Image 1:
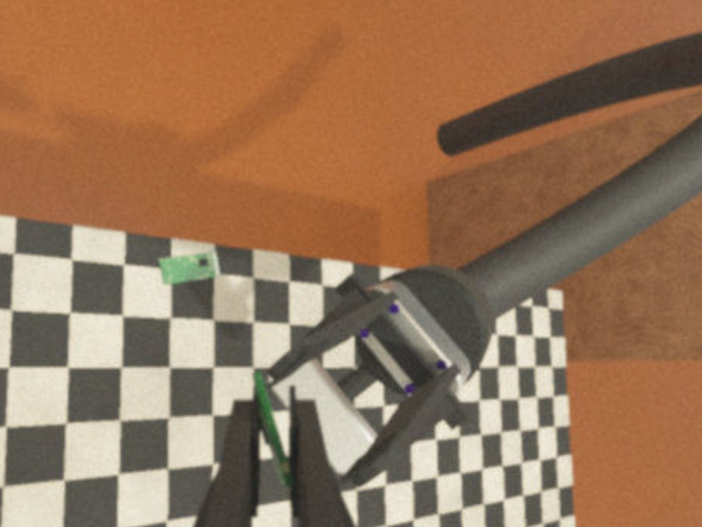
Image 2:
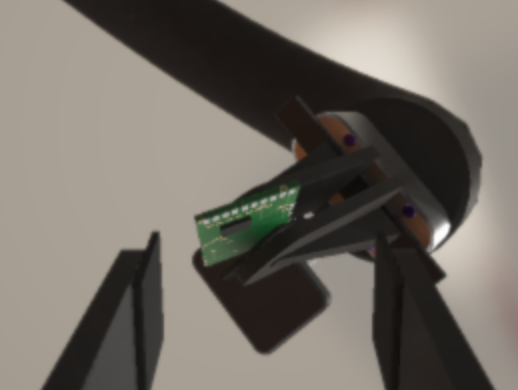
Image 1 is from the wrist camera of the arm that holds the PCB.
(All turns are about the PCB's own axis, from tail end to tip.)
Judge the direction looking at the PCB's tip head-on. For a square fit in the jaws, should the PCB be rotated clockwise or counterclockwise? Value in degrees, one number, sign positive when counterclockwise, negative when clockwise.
17

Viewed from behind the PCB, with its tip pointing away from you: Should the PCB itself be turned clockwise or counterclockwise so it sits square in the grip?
clockwise

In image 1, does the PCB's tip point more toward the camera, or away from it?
away

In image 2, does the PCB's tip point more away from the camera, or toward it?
toward

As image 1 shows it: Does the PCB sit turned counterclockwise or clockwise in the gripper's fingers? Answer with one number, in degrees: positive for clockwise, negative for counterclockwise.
-17

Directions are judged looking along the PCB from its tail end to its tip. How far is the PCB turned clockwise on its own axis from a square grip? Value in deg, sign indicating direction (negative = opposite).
-17
